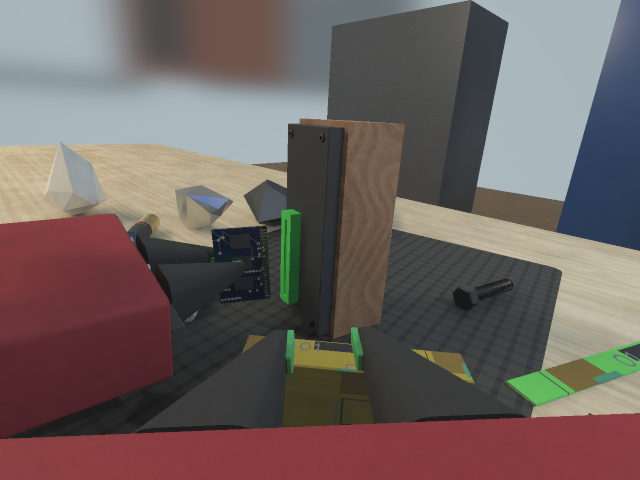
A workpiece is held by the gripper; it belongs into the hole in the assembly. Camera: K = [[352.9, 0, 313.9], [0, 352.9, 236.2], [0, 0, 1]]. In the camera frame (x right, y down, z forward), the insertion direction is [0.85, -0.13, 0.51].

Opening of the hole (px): (285, 258)
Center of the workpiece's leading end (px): (268, 263)
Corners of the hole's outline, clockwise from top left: (285, 219), (286, 220), (285, 295), (283, 293)
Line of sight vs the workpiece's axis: 87°
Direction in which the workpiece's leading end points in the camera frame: [0.98, -0.08, 0.18]
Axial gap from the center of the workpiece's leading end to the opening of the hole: 11 mm
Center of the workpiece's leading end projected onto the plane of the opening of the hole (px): (285, 260)
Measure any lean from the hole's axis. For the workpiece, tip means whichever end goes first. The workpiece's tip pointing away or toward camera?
toward
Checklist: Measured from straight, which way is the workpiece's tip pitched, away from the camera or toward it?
The tip is pitched 20° toward the camera.
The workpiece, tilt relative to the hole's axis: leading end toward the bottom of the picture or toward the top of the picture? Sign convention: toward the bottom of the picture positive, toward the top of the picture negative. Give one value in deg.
+5
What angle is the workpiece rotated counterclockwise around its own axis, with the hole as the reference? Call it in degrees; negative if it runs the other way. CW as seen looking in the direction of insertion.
-5
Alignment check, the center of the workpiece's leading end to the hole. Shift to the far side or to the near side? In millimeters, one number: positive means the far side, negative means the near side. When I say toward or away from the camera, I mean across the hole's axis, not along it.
0
